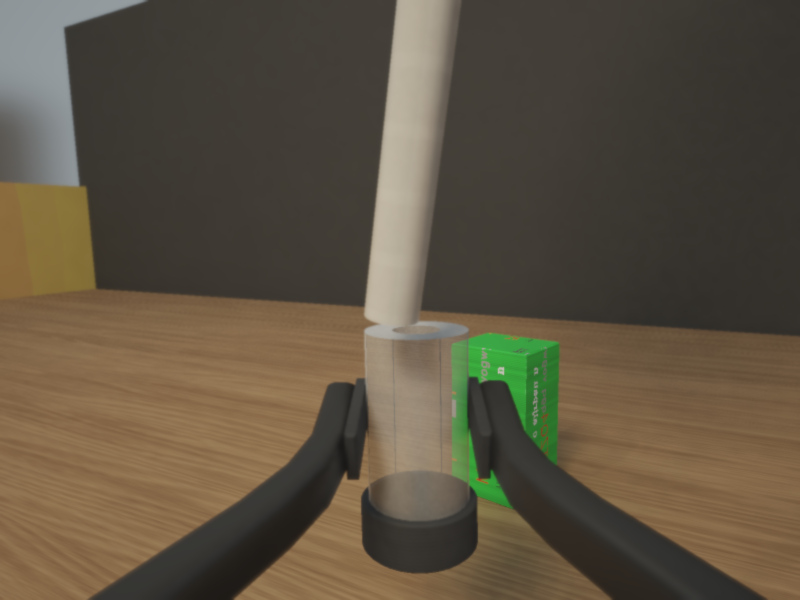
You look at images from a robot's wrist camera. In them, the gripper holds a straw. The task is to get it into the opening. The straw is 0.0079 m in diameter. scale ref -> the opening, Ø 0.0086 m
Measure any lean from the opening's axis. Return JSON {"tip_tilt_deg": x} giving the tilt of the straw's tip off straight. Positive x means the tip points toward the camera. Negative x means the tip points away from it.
{"tip_tilt_deg": -8}
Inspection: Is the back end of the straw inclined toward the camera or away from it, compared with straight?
The back end is inclined 8° toward the camera.
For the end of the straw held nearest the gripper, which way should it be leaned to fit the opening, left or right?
left
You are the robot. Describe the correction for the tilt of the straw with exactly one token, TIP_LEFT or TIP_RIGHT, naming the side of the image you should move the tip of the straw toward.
TIP_RIGHT
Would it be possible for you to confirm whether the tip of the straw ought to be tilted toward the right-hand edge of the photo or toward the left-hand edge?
It ought to be tilted toward the right-hand edge.
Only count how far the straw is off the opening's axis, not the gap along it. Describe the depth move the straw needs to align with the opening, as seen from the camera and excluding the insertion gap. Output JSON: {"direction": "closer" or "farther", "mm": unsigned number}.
{"direction": "farther", "mm": 17}
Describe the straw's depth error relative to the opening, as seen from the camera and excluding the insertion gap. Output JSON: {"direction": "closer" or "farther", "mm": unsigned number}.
{"direction": "closer", "mm": 17}
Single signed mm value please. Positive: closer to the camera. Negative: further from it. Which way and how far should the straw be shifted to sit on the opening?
-17
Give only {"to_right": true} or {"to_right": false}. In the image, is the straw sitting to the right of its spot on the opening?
{"to_right": false}
